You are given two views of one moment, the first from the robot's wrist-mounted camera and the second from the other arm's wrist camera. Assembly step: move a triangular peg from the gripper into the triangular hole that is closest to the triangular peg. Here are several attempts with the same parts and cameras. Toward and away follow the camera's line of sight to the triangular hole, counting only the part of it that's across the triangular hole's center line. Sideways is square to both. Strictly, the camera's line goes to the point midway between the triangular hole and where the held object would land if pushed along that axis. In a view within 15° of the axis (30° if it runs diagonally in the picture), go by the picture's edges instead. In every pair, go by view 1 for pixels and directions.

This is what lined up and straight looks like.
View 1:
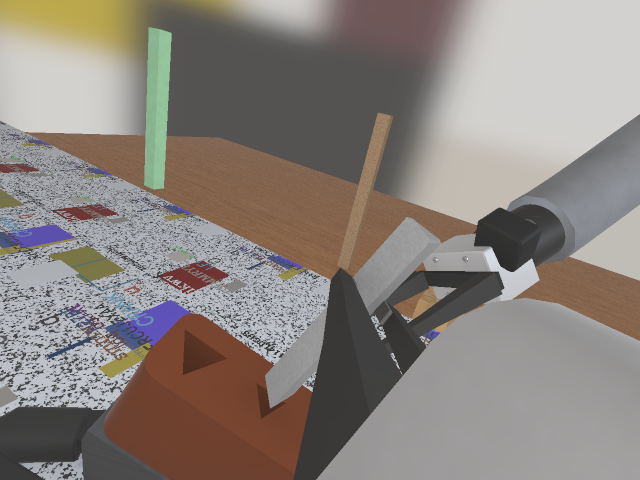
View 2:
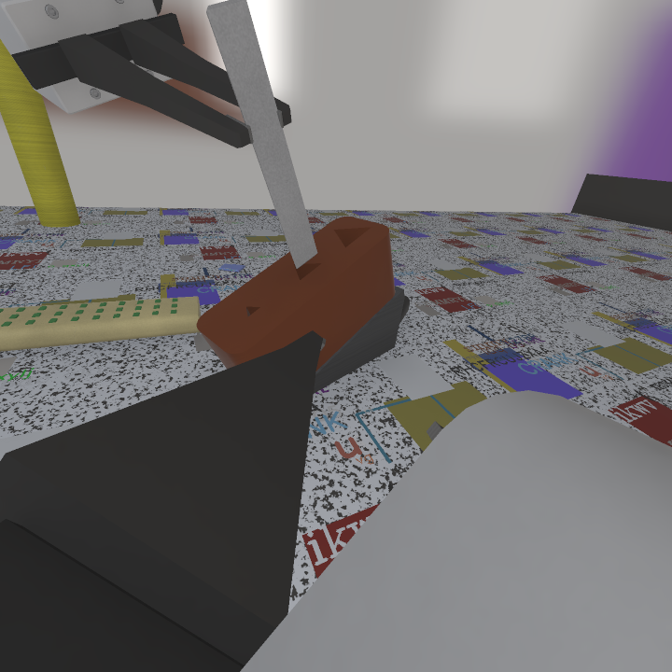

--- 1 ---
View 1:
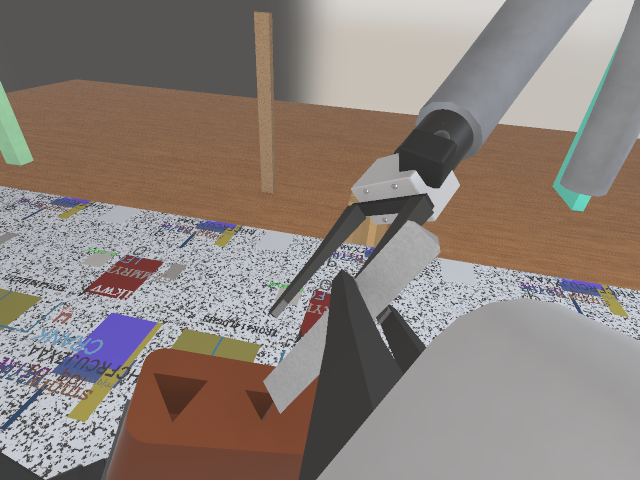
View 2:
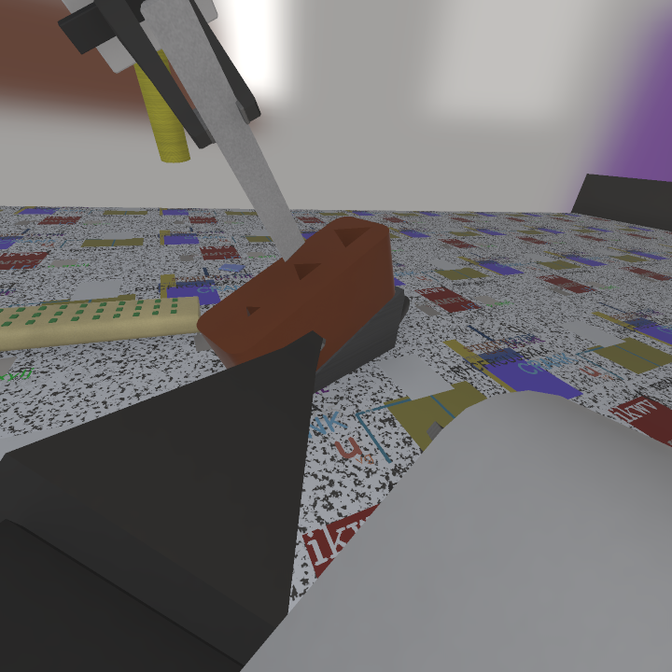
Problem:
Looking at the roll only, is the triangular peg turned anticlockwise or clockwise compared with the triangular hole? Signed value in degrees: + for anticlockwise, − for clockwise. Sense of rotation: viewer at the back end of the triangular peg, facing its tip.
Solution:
0.4
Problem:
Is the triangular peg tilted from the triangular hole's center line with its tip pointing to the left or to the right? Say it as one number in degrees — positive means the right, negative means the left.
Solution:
-7.8
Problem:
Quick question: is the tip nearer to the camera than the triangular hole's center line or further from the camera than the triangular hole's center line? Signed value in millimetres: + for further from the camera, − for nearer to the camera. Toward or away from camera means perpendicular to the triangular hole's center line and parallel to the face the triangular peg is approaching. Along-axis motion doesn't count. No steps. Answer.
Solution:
-2.1
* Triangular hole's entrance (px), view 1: (261, 401)

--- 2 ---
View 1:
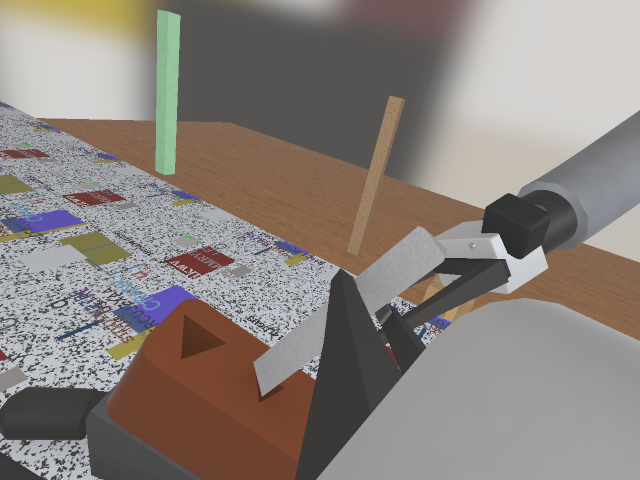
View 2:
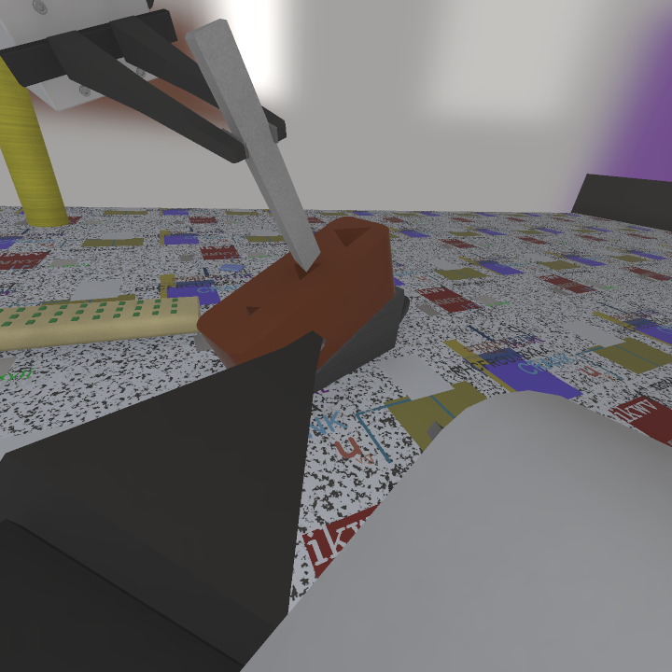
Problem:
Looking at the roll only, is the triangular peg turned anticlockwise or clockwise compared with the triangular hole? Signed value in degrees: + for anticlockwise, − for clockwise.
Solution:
12.9
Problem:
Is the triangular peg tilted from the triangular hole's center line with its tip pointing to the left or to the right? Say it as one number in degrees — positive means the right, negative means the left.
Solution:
-7.0
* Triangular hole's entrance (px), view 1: (266, 386)
